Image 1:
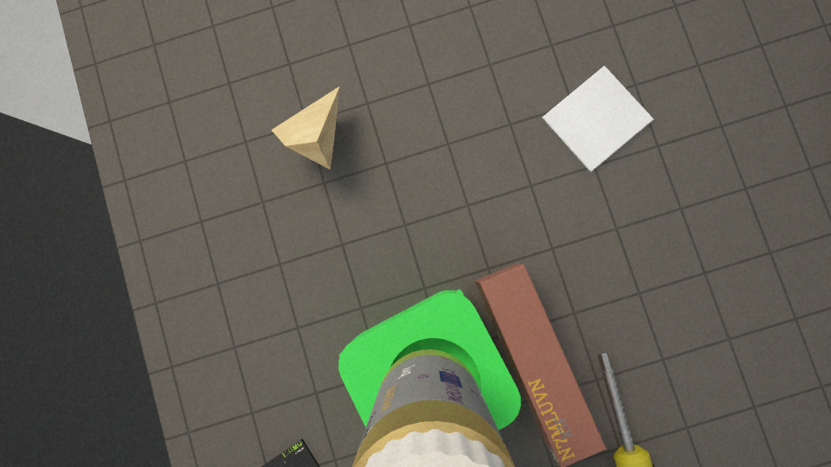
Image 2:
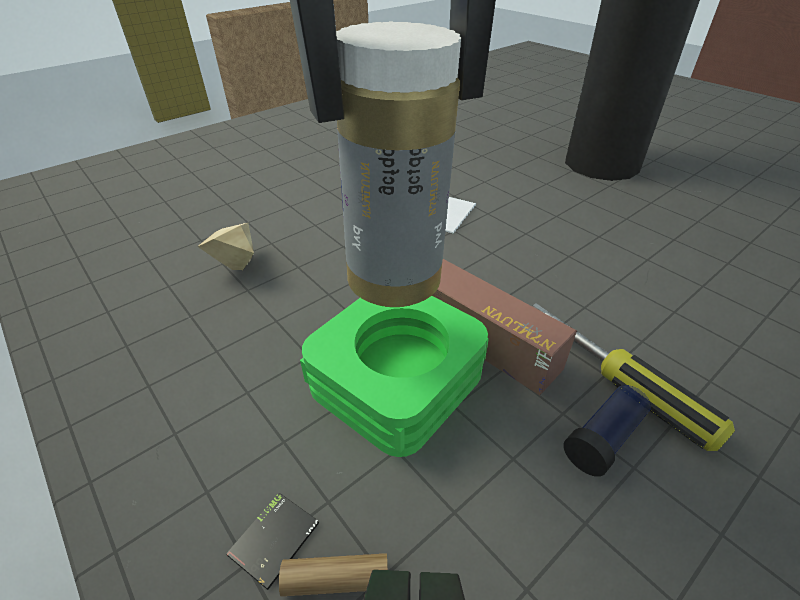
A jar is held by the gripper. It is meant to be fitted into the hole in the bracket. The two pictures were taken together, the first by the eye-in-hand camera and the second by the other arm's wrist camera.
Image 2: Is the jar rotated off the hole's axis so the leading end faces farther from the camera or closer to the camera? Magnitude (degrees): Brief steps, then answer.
Leading end at [394, 279]
50 mm back along its center line: [395, 183]
If it were straight, that would be at [392, 184]
The difference has a component of 0.6 px farther from the camera
At about 1.17 px/mm, that's 0.6 / 1.17 = 0.5 mm
Its back end leans asin(0.5 / 50) = 1° that way, so its leading end points closer to the camera
Final answer: closer, 1°
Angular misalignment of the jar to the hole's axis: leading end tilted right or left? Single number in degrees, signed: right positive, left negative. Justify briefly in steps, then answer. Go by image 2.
Leading end at [394, 279]
50 mm back along its center line: [395, 183]
If it were straight, that would be at [392, 184]
The difference has a component of 3.4 px right
At about 2.44 px/mm, that's 3.4 / 2.44 = 1.4 mm
Its back end leans asin(1.4 / 50) = 2° that way, so its leading end points left
Final answer: -2
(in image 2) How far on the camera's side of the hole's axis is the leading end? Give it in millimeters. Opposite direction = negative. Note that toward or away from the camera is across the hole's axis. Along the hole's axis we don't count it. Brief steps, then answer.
Image 2: leading end at [394, 279], hole at [402, 340]
Image 1: leading end at [428, 399], hole at [433, 386]
Let g be the gap along the axis, d the offset away from image 2's camera, and s the offset to the right in image 2
s ≈ -3.6 mm
In image 2 it looks 29.1 mm out along the axis: 0.69 g + 0.72 d + 0.01 s = 29.1
In image 1 it looks 5.6 mm out along the axis: 0.26 g - 0.9 d + 0.35 s = 5.6
Solving: g = 38.6 mm, d = 3.5 mm
Final answer: -3.5
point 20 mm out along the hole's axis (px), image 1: [433, 397]
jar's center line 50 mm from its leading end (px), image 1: [431, 447]
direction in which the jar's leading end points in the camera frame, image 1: [0.01, 0.08, 1.00]
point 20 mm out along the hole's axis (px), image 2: [401, 312]
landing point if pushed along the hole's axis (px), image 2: [395, 335]
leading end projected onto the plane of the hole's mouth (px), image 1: [430, 377]
